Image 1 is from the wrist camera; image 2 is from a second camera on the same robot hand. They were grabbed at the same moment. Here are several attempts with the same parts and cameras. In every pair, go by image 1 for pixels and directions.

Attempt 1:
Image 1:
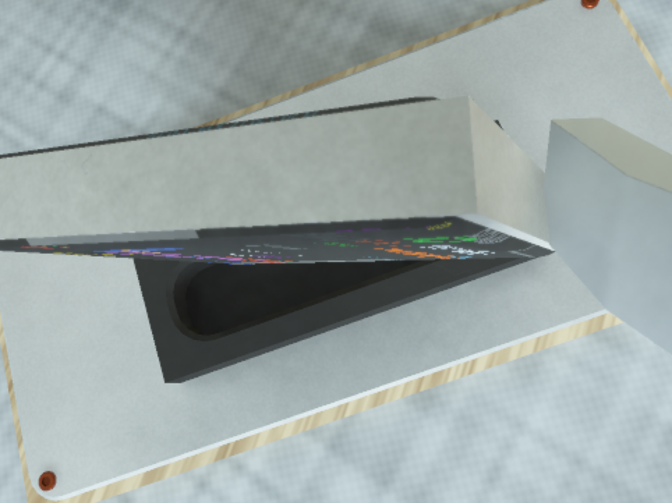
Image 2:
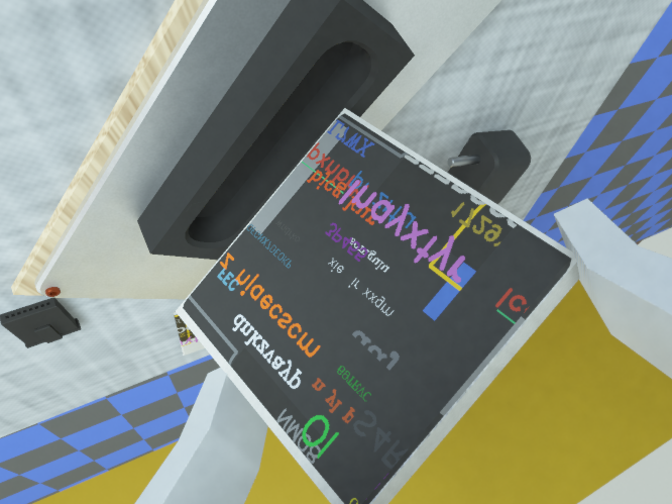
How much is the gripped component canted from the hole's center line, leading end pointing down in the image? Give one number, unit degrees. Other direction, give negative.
-6.1

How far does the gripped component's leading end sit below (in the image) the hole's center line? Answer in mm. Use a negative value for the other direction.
-1.2

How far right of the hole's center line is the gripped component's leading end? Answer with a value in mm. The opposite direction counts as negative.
9.8

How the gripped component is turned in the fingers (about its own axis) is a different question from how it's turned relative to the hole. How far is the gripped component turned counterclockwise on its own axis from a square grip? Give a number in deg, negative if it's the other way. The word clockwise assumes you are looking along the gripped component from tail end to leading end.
-1.8
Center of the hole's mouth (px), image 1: (334, 249)
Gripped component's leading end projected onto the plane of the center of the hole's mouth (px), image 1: (373, 242)
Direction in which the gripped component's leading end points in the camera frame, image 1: [0.50, 0.19, 0.84]
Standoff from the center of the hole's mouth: 15.4 mm

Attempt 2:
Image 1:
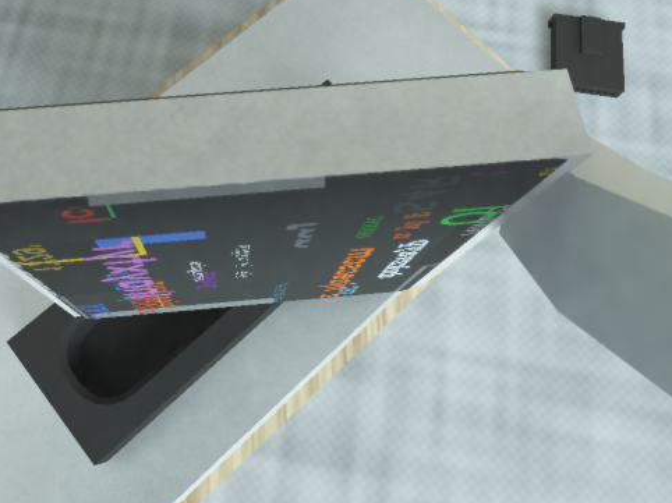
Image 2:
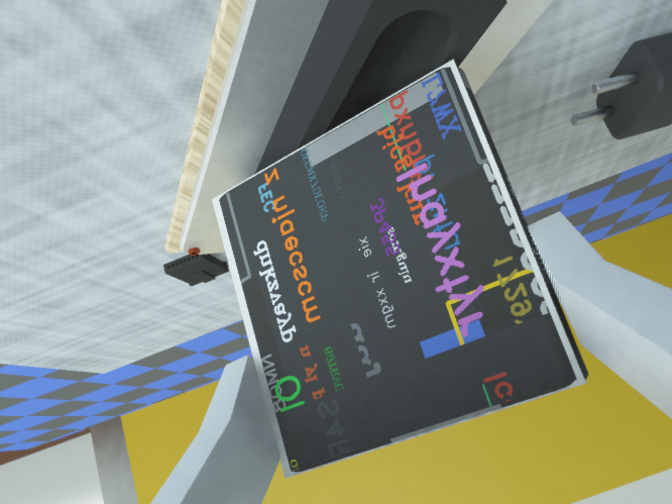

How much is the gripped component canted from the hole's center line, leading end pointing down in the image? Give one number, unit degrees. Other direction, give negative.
1.1

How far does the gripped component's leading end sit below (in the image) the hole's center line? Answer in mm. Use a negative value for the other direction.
5.8

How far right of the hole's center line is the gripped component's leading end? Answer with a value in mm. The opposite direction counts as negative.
5.4

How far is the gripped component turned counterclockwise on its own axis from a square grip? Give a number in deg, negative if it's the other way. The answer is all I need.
3.6
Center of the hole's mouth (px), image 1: (222, 252)
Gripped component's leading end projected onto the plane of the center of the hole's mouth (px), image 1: (245, 277)
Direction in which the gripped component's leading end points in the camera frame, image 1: [-0.01, 0.40, 0.92]
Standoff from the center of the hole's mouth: 1.5 mm

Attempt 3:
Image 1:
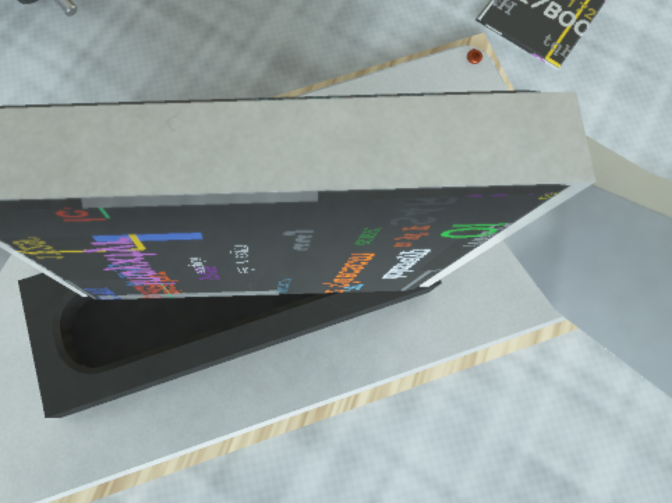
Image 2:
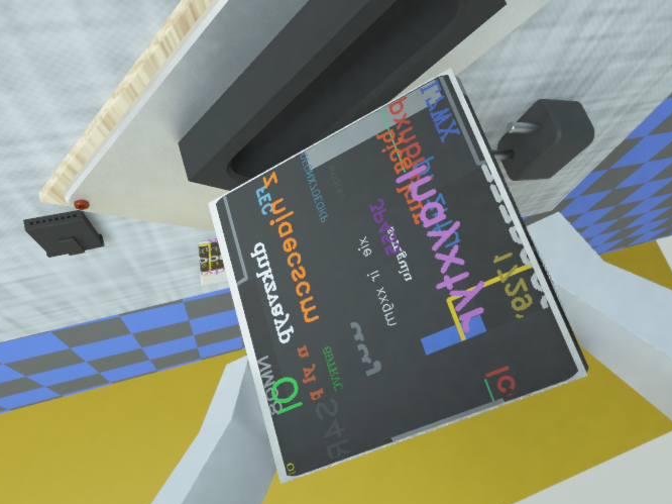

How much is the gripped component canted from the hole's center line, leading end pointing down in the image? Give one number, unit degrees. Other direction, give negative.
-1.3

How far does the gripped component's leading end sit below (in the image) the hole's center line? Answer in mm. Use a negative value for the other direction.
-1.4

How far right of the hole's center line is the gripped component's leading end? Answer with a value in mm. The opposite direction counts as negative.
6.1

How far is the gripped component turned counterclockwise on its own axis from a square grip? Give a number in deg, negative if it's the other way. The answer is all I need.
0.0
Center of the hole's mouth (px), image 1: (228, 281)
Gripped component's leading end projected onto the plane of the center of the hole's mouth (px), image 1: (253, 276)
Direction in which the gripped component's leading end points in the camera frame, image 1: [0.01, 0.36, 0.93]
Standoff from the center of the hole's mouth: 12.8 mm

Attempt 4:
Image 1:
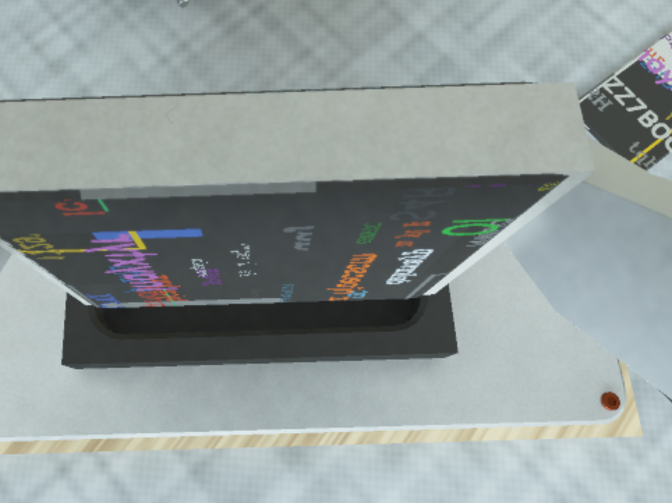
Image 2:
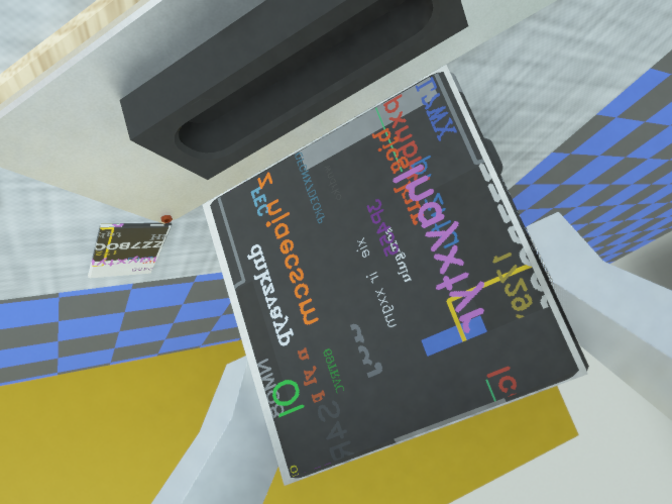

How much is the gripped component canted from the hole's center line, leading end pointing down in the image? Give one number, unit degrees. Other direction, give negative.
0.0

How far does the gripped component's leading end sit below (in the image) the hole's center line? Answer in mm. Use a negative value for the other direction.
0.0

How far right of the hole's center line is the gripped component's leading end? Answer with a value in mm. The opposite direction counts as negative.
0.0

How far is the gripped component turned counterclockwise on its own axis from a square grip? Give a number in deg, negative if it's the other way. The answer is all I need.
0.0
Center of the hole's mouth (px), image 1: (256, 291)
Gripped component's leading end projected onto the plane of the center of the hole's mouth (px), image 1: (256, 291)
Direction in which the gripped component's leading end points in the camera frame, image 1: [0.02, 0.39, 0.92]
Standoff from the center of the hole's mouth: 23.0 mm

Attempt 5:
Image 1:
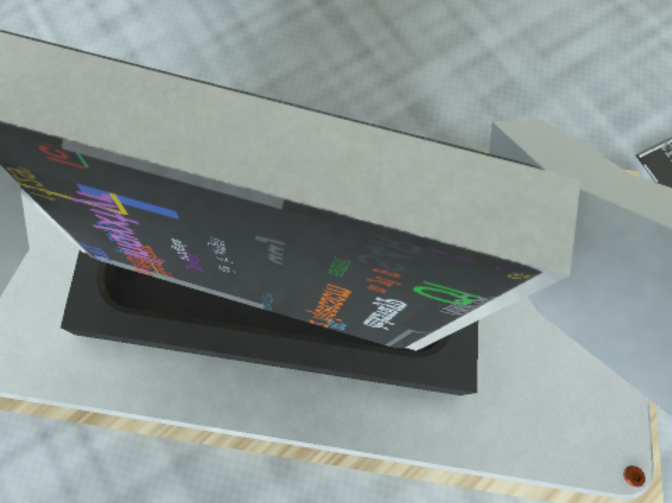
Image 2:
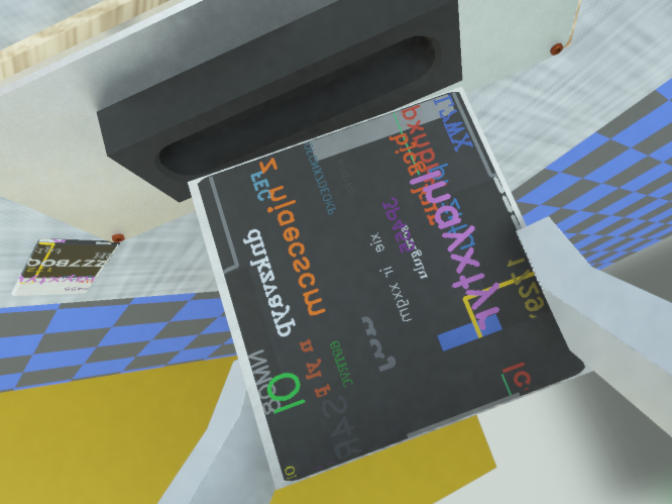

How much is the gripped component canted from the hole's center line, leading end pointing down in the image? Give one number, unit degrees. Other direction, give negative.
-0.2

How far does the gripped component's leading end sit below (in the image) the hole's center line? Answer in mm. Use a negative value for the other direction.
-1.1

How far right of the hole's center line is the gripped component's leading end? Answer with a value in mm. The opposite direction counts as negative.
-6.0

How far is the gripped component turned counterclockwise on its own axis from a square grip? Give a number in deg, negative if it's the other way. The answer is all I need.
-18.0
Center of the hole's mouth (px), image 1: (273, 289)
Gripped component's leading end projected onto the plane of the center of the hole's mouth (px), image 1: (249, 284)
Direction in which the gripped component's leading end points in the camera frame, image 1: [0.02, 0.39, 0.92]
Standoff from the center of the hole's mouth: 12.9 mm
